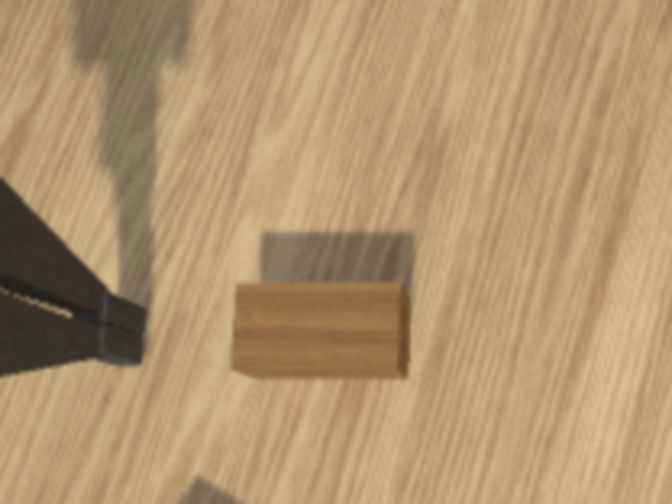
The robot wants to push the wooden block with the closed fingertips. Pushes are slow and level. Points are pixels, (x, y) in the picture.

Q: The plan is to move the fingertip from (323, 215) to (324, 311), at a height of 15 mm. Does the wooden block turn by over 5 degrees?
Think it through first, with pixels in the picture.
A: In the picture, it goes mostly down.
The center of mass is at (325, 332).
The push's line passes through the center of mass.
Pushing down, through the center of mass, slides it with almost no turn.
Answer: No
